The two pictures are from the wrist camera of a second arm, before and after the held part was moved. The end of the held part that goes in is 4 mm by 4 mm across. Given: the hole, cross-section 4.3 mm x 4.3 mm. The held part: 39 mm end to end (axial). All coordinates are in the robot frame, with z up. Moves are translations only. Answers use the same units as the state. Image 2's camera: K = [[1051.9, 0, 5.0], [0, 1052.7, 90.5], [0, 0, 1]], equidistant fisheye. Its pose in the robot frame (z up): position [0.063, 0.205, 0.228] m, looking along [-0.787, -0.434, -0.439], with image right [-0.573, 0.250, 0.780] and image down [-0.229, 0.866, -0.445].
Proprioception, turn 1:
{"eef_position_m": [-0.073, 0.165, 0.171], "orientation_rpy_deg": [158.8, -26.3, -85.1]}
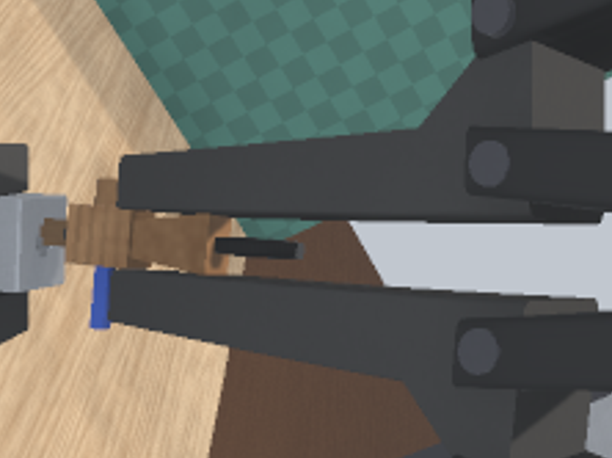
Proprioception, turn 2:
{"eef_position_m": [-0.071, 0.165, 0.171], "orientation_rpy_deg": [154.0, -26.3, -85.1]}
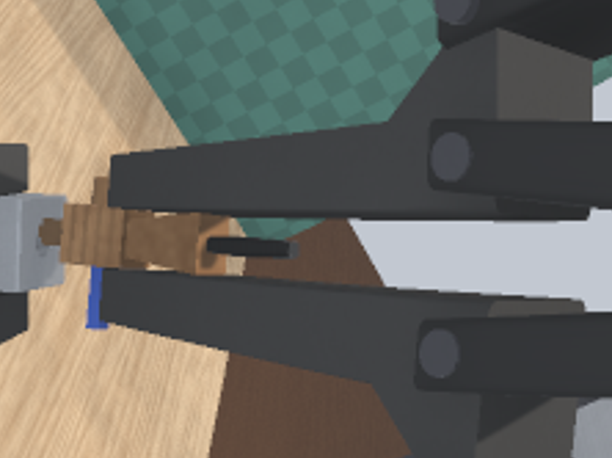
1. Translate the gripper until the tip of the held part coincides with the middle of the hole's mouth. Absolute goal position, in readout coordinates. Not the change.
[-0.071, 0.166, 0.170]
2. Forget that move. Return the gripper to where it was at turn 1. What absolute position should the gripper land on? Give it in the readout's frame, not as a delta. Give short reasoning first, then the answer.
Now at [-0.071, 0.165, 0.171]
Move by [-0.002, 0.000, 0.000]
x: -0.071 - 0.002 = -0.073
y: 0.165 + 0.000 = 0.165
z: 0.171 + 0.000 = 0.171
Answer: [-0.073, 0.165, 0.171]
